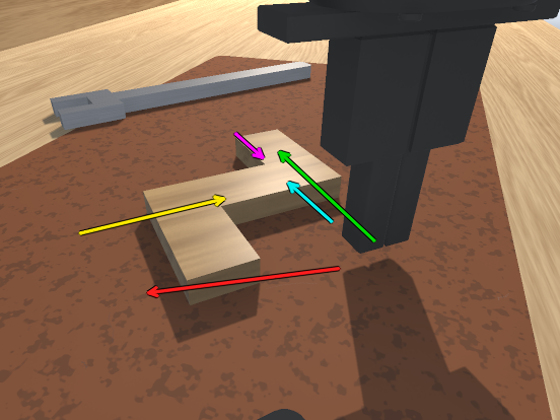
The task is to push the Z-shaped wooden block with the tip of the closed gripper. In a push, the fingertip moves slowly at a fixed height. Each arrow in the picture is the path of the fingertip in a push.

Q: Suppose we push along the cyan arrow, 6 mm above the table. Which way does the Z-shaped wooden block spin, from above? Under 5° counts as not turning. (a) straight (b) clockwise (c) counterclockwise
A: c
